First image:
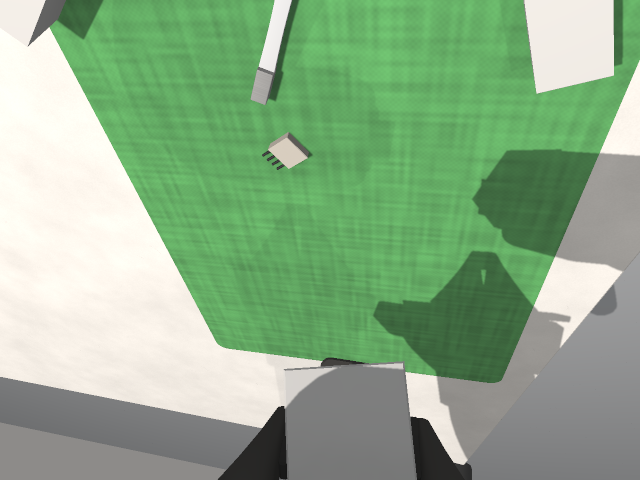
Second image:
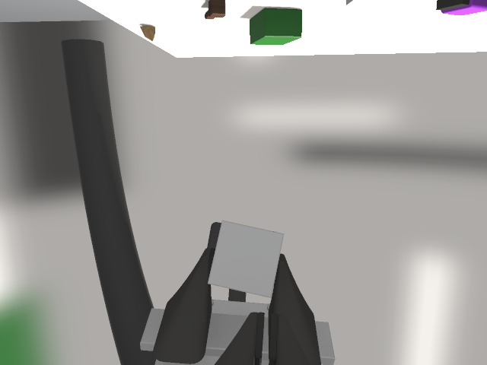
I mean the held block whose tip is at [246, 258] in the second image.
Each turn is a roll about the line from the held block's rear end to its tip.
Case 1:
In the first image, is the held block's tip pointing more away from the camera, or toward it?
Away

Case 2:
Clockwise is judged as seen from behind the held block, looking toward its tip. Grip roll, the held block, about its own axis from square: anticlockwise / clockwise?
Anticlockwise

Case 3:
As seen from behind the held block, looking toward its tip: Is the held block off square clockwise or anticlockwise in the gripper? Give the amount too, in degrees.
8 deg anticlockwise

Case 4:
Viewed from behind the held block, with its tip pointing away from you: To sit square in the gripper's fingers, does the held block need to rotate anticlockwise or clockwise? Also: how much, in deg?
8 deg clockwise

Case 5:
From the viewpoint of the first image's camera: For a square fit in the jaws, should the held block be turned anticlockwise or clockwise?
Clockwise
